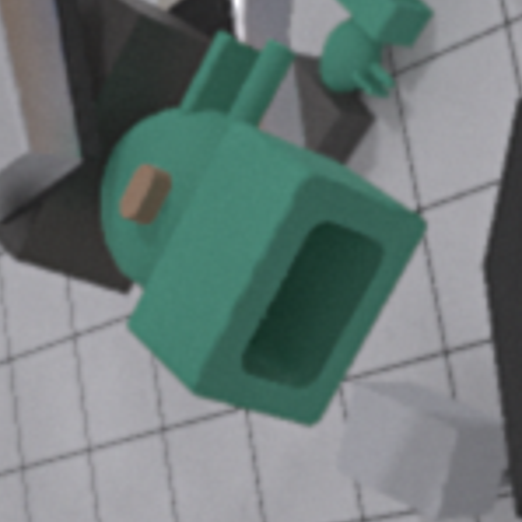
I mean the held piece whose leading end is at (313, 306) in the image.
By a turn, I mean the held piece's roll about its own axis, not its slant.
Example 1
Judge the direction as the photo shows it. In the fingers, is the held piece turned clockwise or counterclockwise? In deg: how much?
11° clockwise
